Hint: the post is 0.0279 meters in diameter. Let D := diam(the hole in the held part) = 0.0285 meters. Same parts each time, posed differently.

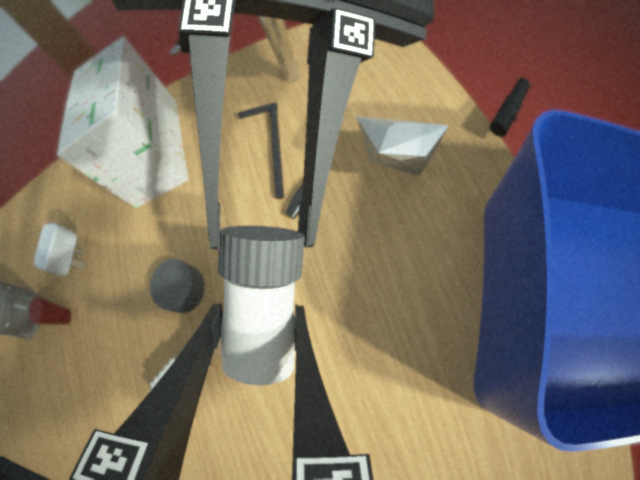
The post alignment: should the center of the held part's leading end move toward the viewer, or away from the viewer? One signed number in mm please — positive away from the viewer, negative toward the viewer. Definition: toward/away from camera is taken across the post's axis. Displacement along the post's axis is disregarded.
0.0

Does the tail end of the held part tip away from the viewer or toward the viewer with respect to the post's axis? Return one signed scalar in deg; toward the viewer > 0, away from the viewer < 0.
1

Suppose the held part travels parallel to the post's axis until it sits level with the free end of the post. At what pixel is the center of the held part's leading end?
(259, 278)

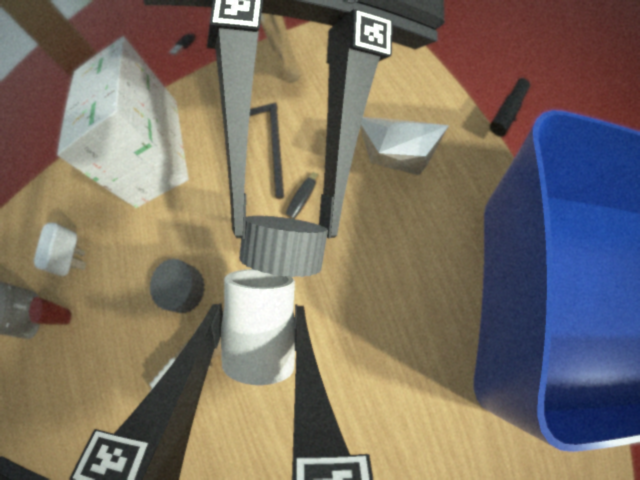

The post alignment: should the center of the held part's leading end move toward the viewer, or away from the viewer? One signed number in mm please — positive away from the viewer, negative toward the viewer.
-2.0

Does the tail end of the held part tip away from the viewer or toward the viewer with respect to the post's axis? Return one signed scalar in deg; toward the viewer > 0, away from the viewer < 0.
1

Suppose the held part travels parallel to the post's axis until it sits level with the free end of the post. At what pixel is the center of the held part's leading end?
(279, 277)

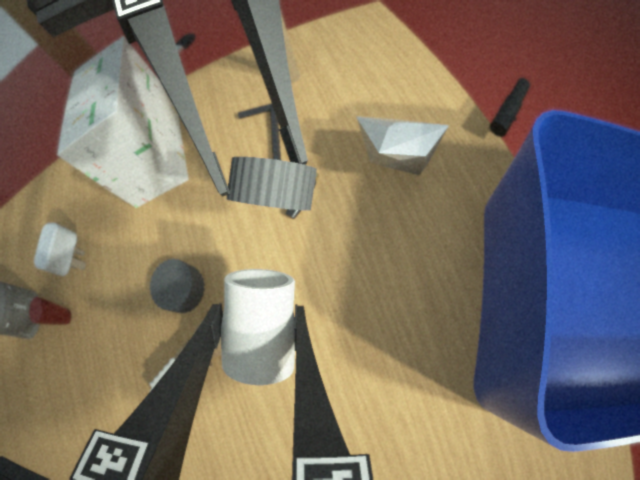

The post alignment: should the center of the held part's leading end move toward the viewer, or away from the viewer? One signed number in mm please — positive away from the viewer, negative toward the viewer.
-2.2

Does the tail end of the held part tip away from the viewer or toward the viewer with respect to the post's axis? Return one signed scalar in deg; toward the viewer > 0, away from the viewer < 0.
-2

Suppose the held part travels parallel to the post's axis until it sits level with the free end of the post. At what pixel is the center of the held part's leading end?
(265, 276)

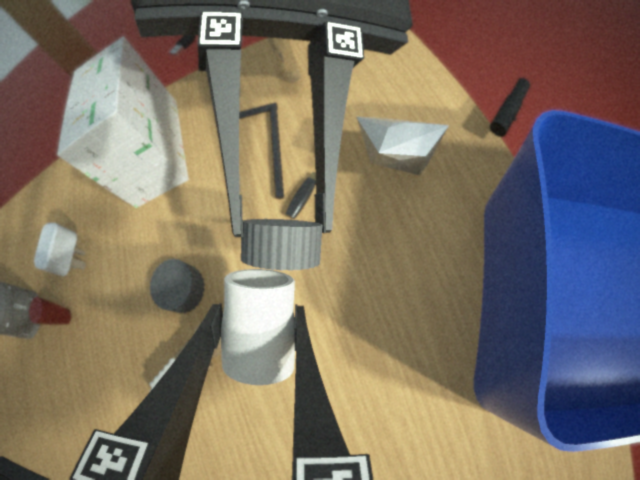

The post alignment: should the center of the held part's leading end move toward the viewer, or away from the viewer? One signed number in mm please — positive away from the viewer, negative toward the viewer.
-7.7

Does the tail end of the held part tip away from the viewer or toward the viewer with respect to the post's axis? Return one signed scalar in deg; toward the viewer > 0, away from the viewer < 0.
-2

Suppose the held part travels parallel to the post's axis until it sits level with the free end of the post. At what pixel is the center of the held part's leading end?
(279, 273)

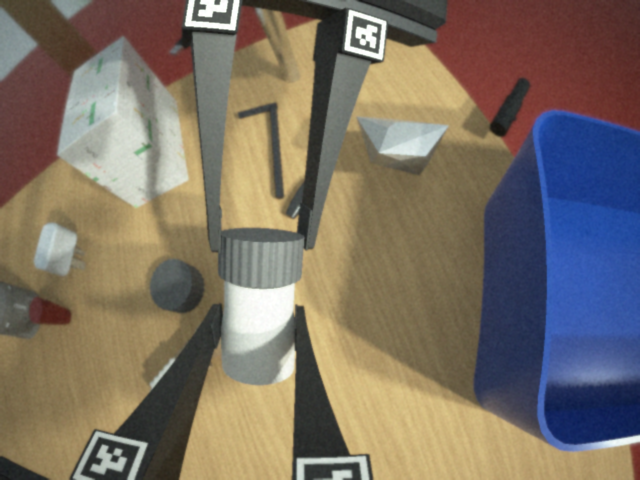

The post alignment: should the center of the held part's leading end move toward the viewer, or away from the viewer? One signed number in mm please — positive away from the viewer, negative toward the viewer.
0.0

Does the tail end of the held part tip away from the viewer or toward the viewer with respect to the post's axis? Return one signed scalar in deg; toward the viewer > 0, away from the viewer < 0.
0

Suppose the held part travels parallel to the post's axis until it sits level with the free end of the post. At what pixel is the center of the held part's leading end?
(259, 278)

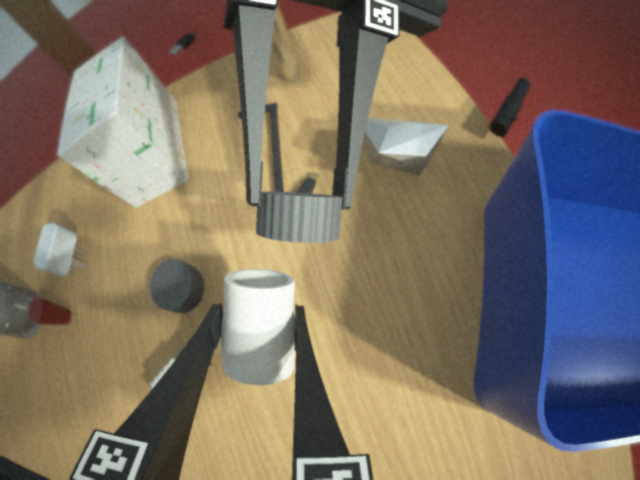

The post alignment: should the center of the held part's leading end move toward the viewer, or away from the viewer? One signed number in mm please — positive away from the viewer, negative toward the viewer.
-3.6

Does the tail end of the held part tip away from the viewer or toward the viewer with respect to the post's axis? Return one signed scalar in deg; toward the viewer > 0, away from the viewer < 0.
0

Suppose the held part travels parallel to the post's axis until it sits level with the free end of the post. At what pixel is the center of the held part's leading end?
(295, 277)

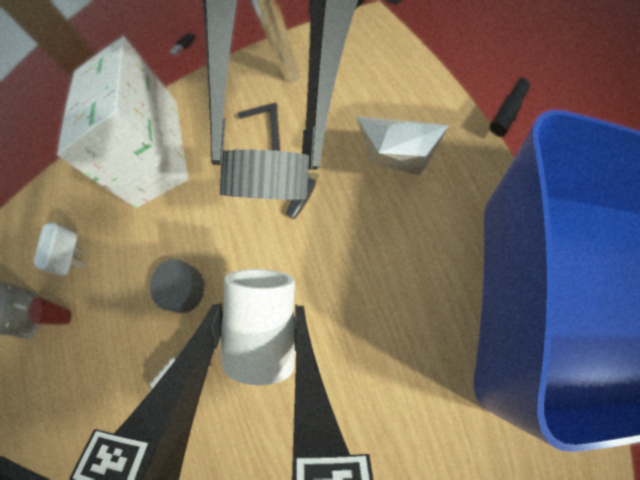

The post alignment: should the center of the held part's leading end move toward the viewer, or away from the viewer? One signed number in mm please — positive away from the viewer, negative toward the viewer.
0.0

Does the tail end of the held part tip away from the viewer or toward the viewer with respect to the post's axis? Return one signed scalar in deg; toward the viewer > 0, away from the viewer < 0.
0

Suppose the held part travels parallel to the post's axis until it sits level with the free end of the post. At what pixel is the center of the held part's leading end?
(259, 278)

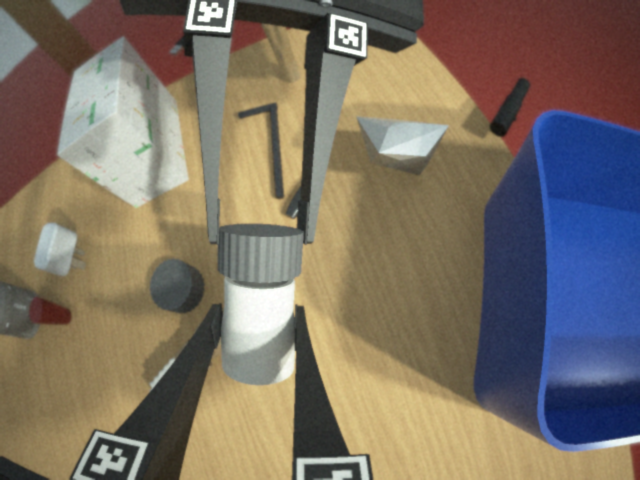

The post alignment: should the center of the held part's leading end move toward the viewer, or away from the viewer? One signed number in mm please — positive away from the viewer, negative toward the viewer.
-0.1

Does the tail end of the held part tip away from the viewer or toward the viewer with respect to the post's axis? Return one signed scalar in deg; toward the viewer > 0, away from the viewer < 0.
0

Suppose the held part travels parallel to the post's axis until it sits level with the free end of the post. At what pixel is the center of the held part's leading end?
(259, 278)
